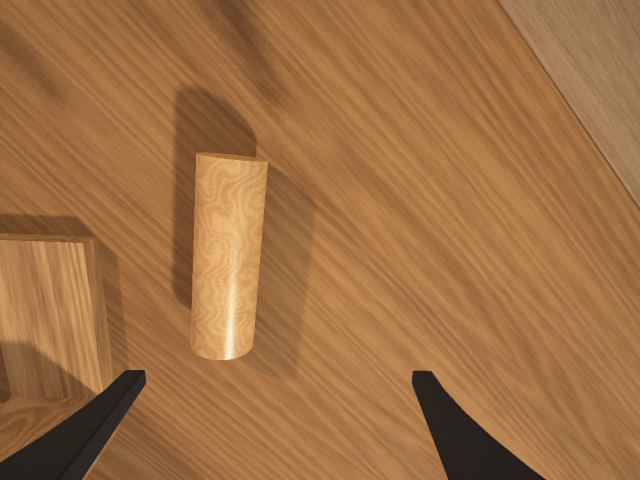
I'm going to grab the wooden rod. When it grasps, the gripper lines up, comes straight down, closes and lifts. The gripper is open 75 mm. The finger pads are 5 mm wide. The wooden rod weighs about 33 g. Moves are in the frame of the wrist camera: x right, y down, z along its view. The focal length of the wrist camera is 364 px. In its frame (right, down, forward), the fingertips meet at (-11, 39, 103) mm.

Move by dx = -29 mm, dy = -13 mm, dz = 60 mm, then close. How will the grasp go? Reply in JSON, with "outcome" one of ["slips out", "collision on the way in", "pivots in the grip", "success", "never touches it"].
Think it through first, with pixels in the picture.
Open fingertips: (146, 295) and (314, 296)
Their height above the table: 16 mm
Way in: clear.
The fingers overlap it by 12 mm from their tips.
Width at the pads: 27 mm
Once gripped, the pads press on it about 10° from head-on.
Weight: about 33 g
Center of mass: (227, 256), 18 mm horizontally from the middle of where it's gripped
The pads can hold that.
Answer: {"outcome": "success"}

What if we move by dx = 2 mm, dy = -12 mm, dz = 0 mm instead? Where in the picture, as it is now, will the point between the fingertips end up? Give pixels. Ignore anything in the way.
(287, 334)

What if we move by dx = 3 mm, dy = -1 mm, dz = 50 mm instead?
(300, 330)

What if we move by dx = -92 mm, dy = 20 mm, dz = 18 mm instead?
(6, 416)
